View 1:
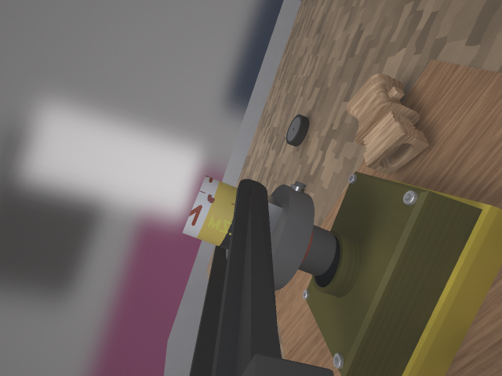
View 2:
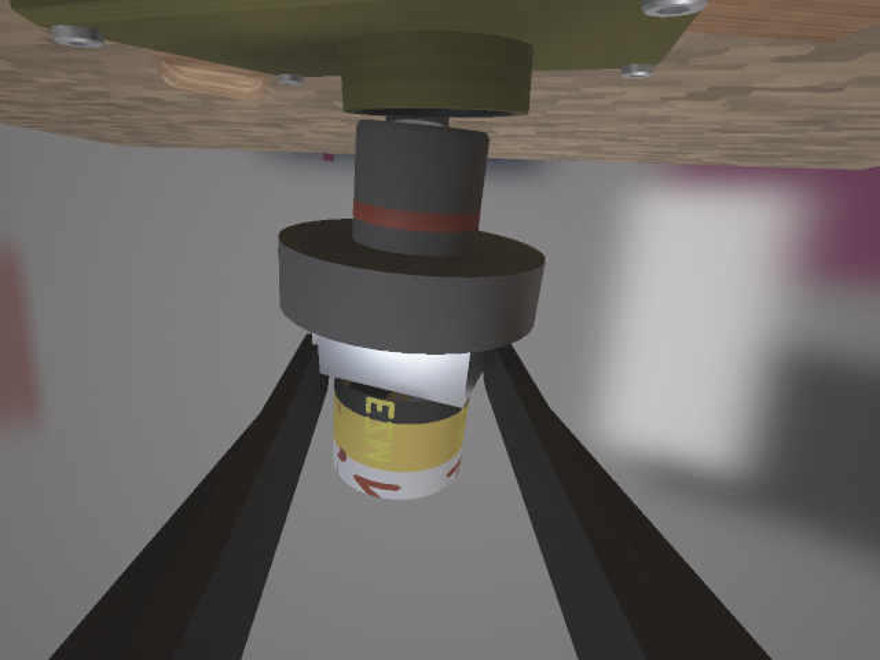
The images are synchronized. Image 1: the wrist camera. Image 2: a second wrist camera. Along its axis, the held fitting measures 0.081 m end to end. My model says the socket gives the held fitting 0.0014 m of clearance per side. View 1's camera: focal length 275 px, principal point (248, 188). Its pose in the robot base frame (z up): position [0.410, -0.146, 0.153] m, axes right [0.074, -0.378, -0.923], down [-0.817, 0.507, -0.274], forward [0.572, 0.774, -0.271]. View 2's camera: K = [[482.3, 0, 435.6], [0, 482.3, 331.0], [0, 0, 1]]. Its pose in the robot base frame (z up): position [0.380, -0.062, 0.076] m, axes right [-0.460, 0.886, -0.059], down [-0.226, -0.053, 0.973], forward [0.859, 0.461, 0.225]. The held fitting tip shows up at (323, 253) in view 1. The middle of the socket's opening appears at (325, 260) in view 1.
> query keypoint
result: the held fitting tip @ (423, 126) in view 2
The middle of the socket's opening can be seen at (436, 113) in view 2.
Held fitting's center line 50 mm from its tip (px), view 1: (246, 223)
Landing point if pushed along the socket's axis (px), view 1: (326, 254)
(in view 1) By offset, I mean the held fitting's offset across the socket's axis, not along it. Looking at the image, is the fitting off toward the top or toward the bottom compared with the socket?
It's off toward the top of the image.
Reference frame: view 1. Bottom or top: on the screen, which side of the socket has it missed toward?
top
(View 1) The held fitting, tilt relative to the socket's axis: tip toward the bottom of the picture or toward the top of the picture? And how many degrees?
Down, 4 deg
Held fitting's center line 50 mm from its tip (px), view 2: (405, 349)
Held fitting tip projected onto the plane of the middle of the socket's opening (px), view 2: (423, 113)
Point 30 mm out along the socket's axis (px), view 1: (278, 246)
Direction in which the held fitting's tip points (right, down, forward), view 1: [0.91, 0.37, 0.16]
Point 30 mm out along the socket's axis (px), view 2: (434, 261)
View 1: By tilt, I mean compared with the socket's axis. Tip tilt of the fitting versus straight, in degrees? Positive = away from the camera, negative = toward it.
+3°
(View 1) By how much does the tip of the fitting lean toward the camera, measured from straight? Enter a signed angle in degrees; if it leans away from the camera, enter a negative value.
-3°
